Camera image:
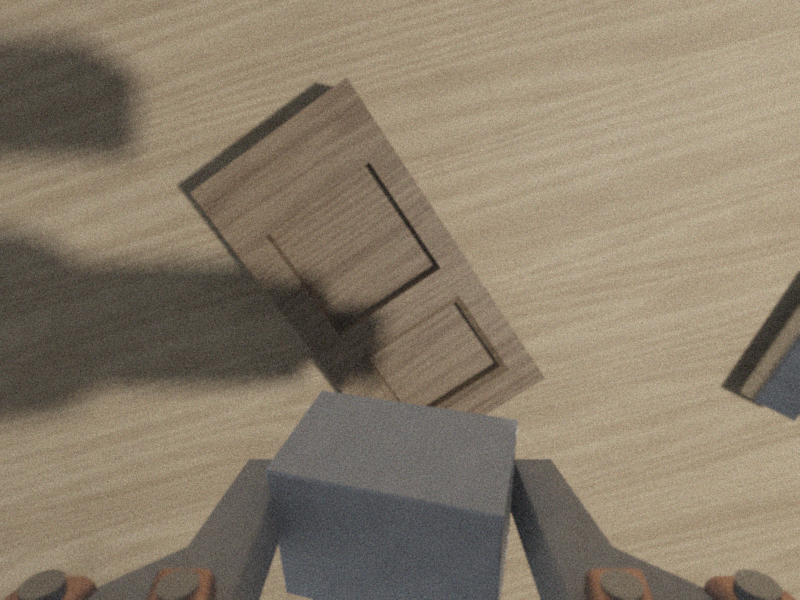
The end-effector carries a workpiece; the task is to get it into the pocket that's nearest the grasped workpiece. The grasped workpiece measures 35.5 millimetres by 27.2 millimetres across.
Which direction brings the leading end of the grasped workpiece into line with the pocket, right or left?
Right
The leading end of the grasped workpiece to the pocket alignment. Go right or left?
Right
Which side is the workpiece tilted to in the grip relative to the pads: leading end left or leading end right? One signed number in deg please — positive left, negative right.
-16
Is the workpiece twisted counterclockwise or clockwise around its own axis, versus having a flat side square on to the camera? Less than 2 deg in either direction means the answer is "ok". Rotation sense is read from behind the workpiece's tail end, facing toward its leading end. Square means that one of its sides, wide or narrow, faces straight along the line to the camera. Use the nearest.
Counterclockwise
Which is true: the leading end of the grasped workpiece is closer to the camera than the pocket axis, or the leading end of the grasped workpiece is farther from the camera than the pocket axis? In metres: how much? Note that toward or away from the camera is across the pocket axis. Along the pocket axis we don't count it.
0.0128 m closer
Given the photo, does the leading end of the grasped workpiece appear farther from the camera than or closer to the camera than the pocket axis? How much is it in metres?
0.0128 m closer
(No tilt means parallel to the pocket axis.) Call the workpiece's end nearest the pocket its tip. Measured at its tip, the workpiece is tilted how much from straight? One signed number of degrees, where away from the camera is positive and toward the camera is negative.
-9°
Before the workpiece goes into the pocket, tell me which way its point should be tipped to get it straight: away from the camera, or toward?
Away
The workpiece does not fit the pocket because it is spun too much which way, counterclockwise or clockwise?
clockwise
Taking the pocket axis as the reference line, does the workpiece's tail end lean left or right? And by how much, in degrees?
18 deg left
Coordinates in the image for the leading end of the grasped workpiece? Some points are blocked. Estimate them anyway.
(416,463)
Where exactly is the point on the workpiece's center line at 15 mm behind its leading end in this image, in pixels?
(393,525)
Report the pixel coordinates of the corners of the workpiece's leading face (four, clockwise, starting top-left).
(322,389), (518,418), (509,535), (334,499)
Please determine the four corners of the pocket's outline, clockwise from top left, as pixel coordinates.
(366,361), (456,303), (501,368), (412,423)
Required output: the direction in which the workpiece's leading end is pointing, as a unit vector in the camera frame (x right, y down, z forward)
[0.28, -0.41, 0.87]
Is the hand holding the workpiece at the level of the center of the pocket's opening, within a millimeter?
No
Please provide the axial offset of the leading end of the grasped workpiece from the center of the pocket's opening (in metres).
0.0820
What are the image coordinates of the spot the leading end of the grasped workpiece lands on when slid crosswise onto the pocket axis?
(465,516)
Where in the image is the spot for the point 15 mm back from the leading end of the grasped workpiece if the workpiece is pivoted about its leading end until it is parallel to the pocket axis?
(420,513)
